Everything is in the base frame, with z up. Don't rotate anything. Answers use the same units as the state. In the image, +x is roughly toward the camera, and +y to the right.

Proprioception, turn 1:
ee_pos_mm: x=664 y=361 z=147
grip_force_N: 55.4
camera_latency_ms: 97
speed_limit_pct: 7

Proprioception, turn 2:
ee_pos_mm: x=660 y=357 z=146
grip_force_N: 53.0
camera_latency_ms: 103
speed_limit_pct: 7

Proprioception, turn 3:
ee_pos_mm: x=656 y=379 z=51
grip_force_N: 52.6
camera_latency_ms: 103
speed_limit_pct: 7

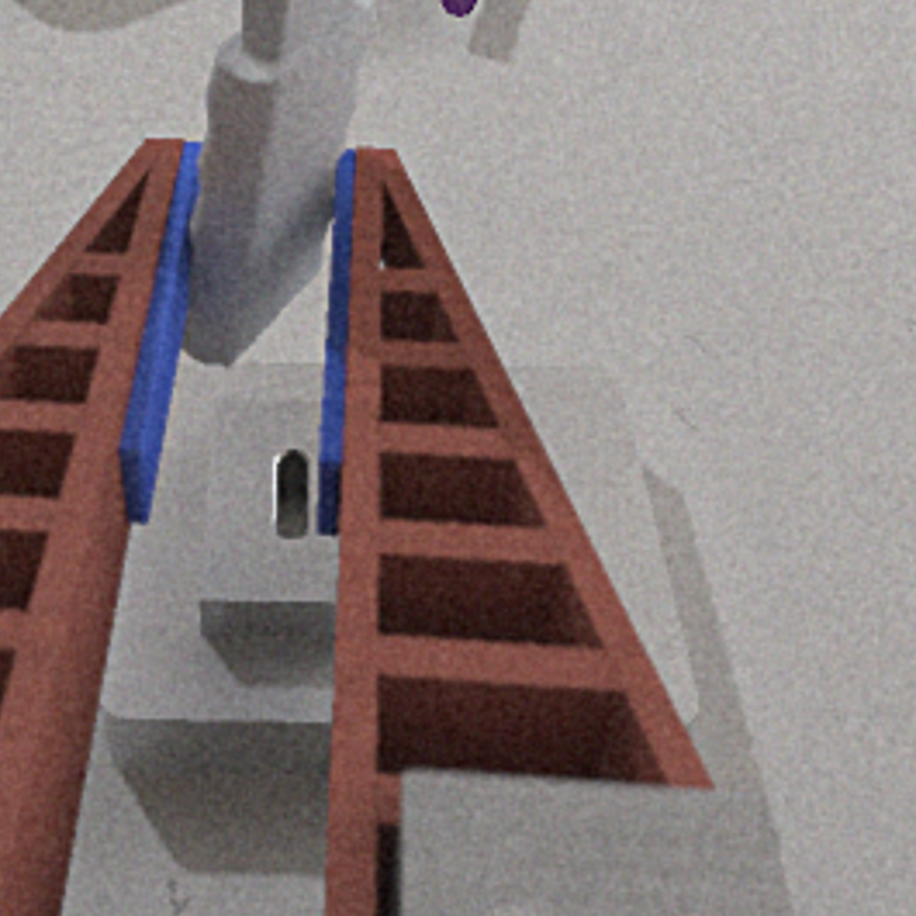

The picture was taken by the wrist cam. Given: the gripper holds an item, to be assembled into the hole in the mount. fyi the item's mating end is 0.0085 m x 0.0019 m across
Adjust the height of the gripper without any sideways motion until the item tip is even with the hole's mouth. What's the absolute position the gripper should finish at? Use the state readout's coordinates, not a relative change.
x=656 y=379 z=31
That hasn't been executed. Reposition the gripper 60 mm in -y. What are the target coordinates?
x=656 y=319 z=51
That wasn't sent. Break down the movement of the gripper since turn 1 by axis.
x=-8 y=18 z=-96
